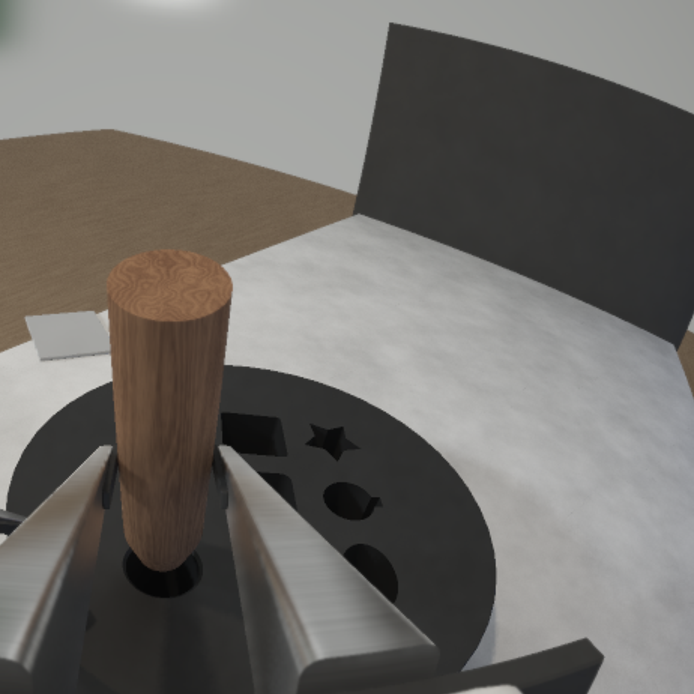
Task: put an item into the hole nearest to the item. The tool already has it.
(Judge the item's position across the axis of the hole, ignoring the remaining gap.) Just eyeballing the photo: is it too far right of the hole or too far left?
It's too far left.
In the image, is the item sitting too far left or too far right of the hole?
Left
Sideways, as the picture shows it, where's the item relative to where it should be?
Too far left
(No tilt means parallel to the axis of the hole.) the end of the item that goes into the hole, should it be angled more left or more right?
left
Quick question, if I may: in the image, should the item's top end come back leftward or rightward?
It should come back 4° rightward.
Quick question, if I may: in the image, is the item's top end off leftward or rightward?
It is off 4° leftward.
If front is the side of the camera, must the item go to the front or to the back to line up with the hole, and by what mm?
To the front, 2.3 mm.
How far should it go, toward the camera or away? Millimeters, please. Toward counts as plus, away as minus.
+2.3 mm
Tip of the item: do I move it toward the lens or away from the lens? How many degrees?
Toward the lens, 12°
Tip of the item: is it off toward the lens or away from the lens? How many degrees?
Away from the lens, 12°
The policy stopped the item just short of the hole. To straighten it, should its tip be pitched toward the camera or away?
Its tip should be pitched toward the camera.
